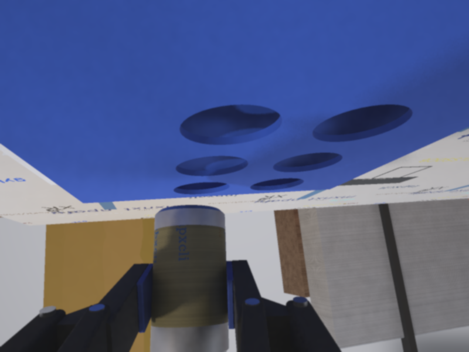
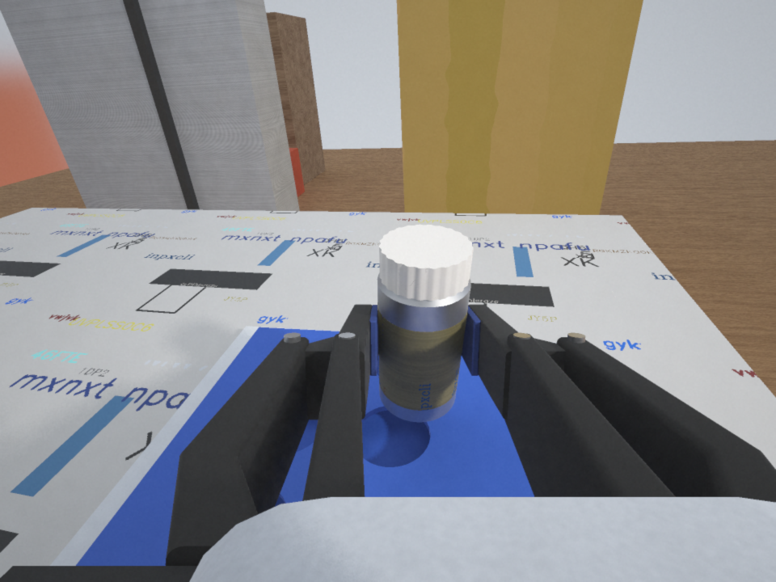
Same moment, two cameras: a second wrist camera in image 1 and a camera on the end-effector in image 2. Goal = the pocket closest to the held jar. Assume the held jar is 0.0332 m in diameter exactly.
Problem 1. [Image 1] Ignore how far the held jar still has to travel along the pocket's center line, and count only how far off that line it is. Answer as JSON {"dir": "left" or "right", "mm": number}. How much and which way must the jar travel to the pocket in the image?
{"dir": "right", "mm": 12.1}

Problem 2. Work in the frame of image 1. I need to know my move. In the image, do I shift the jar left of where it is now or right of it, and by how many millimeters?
Right of it, 12.1 mm

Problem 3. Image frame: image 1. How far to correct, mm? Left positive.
-12.1 mm

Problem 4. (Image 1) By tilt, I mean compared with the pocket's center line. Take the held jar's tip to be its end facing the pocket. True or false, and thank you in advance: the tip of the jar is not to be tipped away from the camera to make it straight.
True

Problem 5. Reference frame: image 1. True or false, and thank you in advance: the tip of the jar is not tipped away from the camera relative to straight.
False

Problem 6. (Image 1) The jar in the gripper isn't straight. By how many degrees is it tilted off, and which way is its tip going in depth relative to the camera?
5°, tip away from the camera

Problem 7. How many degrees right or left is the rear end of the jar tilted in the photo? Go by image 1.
4° left.

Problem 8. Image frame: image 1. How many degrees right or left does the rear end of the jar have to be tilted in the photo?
4° right.

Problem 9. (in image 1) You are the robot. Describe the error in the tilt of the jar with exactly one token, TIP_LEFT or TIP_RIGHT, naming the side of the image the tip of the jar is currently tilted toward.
TIP_RIGHT

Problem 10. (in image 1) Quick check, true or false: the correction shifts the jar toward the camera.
True

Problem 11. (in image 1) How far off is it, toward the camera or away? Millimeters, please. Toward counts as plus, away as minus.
-4.1 mm

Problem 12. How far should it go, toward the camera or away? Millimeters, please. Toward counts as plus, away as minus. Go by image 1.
+4.1 mm
